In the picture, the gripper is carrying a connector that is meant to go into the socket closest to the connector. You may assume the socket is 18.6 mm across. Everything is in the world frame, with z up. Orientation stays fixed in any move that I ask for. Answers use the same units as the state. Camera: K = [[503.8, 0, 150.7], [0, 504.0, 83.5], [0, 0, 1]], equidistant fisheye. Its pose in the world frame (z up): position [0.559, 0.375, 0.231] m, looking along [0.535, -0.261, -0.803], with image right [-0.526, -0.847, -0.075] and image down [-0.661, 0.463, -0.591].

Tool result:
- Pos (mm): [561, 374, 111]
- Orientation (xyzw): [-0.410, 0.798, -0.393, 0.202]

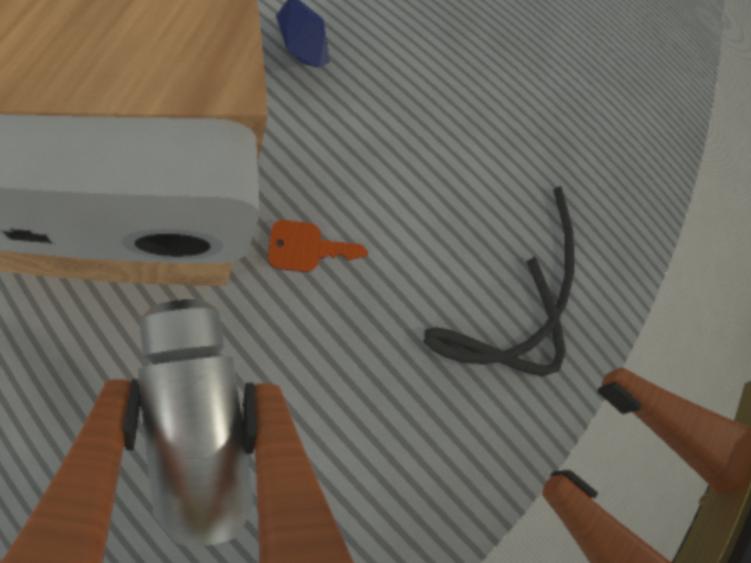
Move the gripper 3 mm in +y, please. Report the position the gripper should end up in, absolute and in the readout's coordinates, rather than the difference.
[561, 377, 111]
